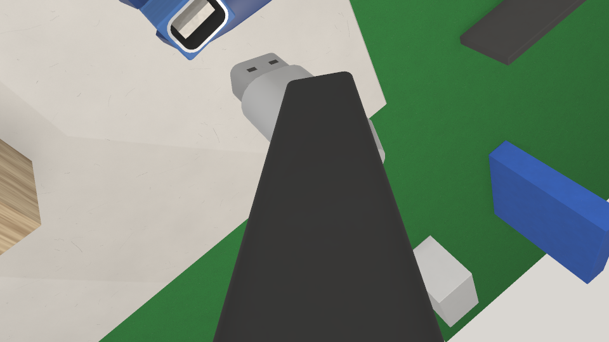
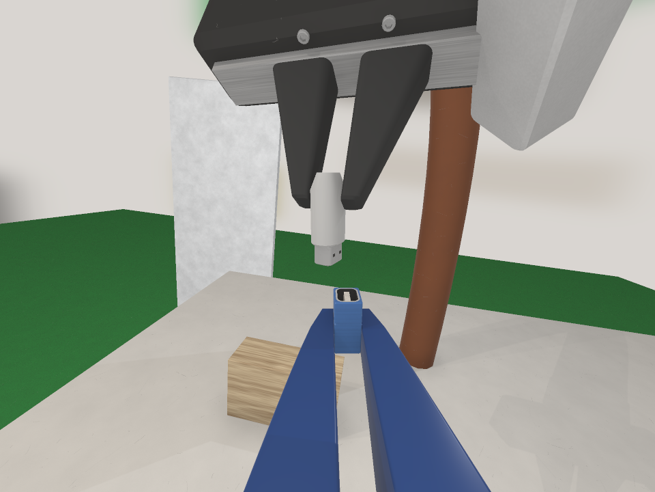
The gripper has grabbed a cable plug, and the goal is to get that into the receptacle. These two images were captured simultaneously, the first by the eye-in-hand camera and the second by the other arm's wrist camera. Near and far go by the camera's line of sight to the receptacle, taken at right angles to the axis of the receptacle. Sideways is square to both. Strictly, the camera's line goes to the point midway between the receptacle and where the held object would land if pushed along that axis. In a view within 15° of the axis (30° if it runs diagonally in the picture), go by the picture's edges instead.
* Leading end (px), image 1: [254, 74]
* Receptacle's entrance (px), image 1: [198, 22]
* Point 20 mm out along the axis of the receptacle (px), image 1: [243, 64]
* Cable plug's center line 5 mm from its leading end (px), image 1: [267, 85]
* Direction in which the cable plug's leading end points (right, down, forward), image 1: [-0.57, -0.59, 0.57]
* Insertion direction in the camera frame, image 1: [-0.56, -0.60, 0.57]
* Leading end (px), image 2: [328, 261]
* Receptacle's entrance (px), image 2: [347, 294]
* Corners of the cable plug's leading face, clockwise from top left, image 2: [312, 263], [327, 255], [343, 258], [329, 266]
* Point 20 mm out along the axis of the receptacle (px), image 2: [348, 248]
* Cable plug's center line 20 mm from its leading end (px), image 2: [328, 211]
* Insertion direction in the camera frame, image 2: [0.00, 0.97, 0.26]
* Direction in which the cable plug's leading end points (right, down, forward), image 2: [0.00, 0.96, 0.27]
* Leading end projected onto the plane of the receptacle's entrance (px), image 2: [328, 295]
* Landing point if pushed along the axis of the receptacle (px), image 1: [222, 43]
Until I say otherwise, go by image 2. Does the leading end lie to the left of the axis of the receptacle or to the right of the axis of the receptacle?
Left
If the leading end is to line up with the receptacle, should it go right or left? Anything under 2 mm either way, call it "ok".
Right
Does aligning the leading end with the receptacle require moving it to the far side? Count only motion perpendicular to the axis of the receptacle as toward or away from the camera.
Yes
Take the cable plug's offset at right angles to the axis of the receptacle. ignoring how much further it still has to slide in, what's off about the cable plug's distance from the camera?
it's too close
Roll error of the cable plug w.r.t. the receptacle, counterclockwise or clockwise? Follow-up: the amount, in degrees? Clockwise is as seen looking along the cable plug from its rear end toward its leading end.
Clockwise, 30.8°
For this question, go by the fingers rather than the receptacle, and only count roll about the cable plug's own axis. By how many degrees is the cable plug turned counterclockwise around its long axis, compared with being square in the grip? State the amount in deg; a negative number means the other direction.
-14.5
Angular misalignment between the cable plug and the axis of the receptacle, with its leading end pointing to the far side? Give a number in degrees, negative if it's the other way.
0.9
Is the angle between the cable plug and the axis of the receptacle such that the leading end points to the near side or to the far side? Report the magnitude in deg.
Far side, 0.9°
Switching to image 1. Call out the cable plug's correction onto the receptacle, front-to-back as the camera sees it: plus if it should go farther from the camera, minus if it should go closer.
-7.9 mm
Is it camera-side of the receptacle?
No.
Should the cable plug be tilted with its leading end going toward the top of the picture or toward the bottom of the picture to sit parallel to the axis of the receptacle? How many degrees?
Up, 0.8°
